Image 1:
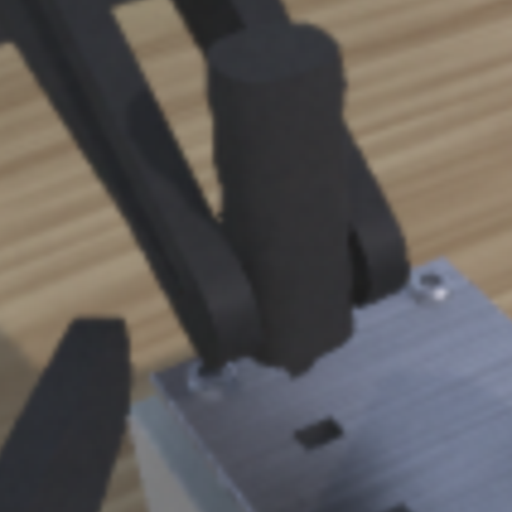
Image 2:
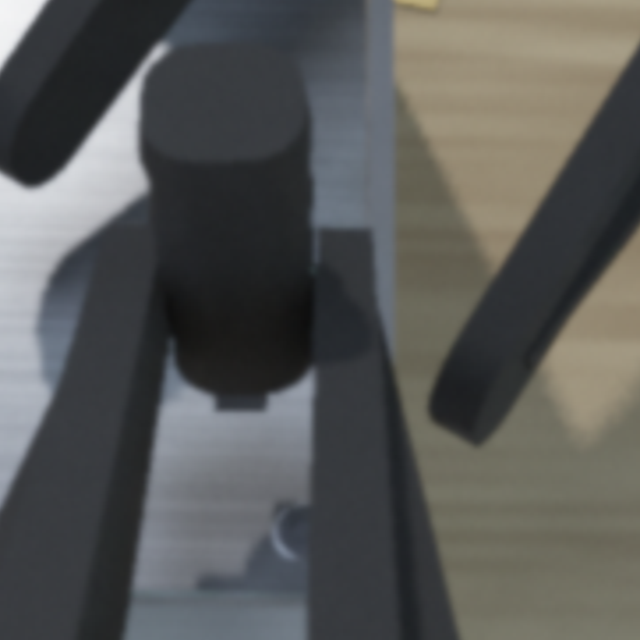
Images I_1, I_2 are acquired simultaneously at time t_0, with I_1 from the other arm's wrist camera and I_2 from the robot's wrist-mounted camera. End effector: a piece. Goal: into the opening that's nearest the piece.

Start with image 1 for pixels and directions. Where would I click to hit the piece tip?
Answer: (296, 372)

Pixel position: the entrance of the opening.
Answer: (318, 433)

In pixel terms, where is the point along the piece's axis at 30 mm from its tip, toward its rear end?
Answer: (278, 130)

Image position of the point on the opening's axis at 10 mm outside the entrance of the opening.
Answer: (312, 365)

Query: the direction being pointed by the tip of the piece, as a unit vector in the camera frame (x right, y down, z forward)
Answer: [-0.01, 0.70, 0.71]

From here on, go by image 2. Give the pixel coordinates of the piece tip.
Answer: (247, 374)

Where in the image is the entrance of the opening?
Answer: (241, 395)

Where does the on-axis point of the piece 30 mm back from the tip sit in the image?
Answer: (228, 174)

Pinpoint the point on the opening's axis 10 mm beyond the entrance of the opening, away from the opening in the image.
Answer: (237, 342)

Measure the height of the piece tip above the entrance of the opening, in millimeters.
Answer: 8 mm

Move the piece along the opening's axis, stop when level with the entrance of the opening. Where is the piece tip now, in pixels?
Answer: (250, 415)

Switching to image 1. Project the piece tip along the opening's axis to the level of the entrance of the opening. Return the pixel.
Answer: (302, 426)

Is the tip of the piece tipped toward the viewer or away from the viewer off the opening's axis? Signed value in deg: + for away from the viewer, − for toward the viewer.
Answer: 0.2

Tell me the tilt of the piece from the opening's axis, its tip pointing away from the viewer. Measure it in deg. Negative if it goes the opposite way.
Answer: 0.2

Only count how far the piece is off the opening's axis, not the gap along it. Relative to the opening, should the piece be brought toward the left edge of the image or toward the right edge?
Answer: It should be brought toward the right edge.

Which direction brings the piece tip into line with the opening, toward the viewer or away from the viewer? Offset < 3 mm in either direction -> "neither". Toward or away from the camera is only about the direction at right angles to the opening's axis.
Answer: neither

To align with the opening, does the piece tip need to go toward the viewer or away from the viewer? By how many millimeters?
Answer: toward, 1 mm

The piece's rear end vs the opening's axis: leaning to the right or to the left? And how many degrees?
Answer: right, 0.8°

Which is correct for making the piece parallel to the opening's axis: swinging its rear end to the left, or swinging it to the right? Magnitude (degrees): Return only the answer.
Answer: left, 0.8°

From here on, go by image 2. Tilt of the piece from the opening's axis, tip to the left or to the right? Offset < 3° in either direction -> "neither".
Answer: neither

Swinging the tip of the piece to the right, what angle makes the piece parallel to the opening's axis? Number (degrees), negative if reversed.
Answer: -0.6
